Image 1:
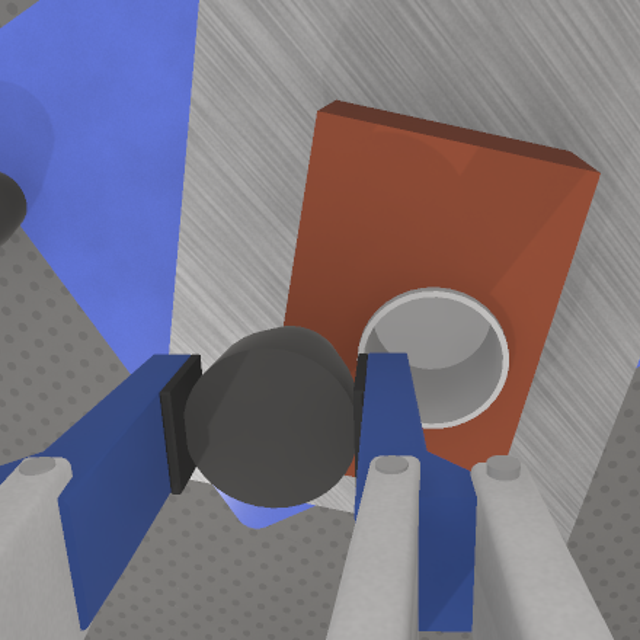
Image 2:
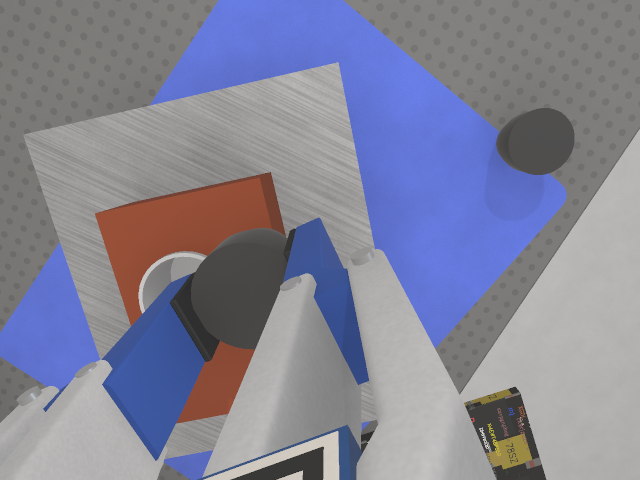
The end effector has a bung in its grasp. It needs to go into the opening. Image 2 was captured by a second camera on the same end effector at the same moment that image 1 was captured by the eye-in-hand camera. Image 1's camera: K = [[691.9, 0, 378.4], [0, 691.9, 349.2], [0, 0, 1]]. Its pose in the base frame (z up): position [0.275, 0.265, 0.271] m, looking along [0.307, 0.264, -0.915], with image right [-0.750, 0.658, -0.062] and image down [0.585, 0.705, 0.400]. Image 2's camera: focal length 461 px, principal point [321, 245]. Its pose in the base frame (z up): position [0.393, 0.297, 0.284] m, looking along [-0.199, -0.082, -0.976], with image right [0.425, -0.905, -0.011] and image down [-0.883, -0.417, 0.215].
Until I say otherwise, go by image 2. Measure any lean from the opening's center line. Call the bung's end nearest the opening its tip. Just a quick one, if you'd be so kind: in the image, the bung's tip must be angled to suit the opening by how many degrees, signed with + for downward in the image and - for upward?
+5.9°
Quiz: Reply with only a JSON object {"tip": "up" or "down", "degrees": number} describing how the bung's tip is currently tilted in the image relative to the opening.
{"tip": "up", "degrees": 5.9}
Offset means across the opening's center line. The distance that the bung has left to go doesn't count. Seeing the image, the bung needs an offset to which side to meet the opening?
The left
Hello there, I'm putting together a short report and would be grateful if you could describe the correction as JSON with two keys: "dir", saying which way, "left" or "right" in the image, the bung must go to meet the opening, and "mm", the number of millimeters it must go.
{"dir": "left", "mm": 29.9}
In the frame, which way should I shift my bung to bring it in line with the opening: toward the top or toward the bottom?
bottom
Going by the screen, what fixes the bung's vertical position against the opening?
Bring it lower
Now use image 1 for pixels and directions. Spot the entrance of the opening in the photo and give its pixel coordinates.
[432, 362]
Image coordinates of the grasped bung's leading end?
[292, 374]
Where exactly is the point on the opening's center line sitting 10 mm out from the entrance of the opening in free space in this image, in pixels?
[433, 381]
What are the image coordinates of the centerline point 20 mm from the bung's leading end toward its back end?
[280, 407]
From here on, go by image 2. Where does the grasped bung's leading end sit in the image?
[263, 260]
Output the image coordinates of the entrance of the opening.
[186, 300]
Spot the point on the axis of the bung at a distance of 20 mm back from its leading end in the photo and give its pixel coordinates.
[255, 281]
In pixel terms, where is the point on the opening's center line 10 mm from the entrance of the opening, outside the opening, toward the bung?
[178, 309]
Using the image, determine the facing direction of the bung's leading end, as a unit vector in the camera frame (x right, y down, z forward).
[0.02, -0.31, 0.95]
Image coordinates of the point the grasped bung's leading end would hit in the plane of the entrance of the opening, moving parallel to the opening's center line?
[264, 258]
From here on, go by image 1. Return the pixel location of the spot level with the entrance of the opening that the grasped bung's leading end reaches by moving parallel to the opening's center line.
[294, 369]
